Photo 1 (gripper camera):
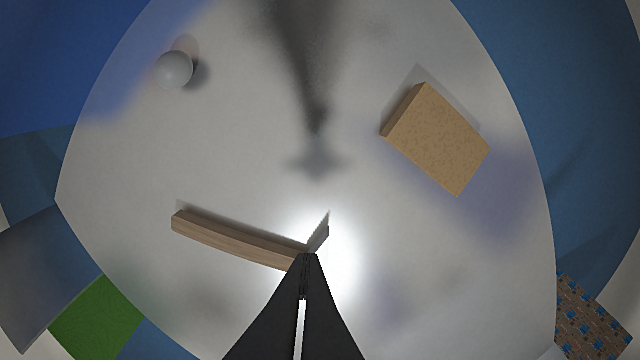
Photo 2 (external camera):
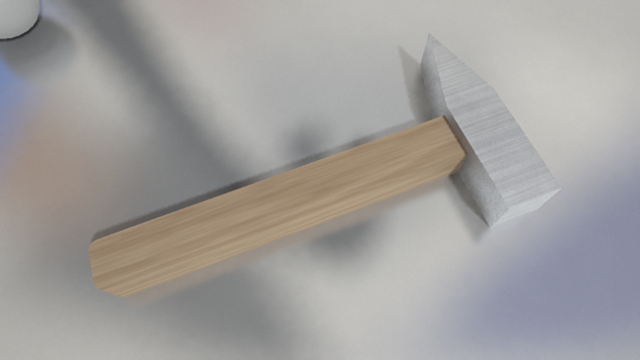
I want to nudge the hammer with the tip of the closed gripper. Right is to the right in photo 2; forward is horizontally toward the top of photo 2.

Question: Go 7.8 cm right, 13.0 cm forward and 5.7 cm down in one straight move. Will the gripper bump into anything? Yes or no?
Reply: No
